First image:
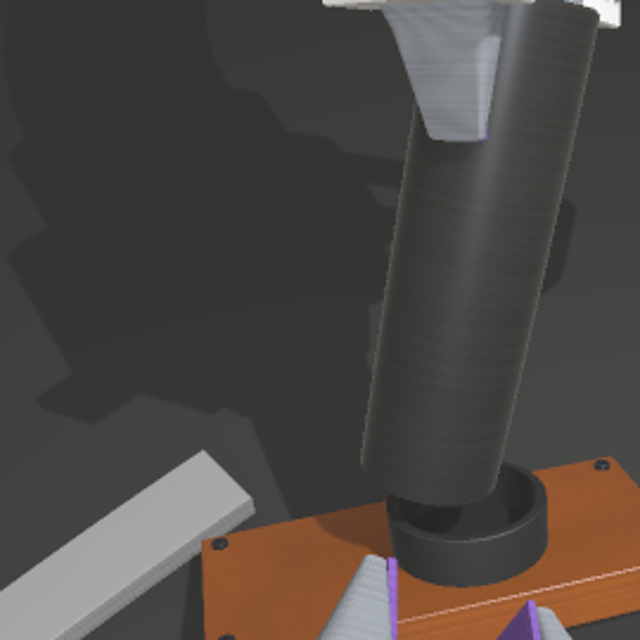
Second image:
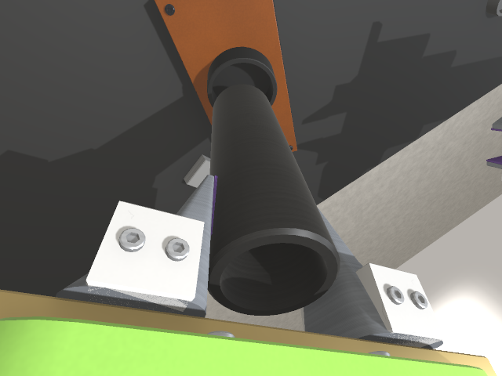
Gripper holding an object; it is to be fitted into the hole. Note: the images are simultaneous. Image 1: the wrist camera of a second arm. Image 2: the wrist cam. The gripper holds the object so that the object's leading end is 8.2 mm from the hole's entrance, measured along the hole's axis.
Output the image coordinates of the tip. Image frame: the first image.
(428, 468)
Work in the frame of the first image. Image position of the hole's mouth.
(466, 496)
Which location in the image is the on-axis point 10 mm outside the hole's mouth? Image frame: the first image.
(462, 461)
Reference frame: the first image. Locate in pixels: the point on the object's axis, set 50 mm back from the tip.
(464, 280)
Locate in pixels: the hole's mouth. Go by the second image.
(242, 93)
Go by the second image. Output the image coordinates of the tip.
(242, 114)
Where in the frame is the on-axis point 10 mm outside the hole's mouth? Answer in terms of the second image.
(243, 102)
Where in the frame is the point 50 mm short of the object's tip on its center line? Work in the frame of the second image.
(249, 154)
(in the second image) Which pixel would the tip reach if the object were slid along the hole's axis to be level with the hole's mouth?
(241, 106)
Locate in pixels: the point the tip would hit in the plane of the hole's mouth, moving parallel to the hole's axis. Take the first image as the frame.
(432, 496)
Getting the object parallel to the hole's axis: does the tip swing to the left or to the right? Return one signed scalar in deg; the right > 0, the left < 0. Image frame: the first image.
14.9
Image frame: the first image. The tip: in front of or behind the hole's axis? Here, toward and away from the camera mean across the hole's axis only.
Behind
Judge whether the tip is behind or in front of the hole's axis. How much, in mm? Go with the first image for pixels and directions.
Behind, 1.5 mm
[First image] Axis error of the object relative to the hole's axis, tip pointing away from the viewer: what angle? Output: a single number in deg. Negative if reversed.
1.2
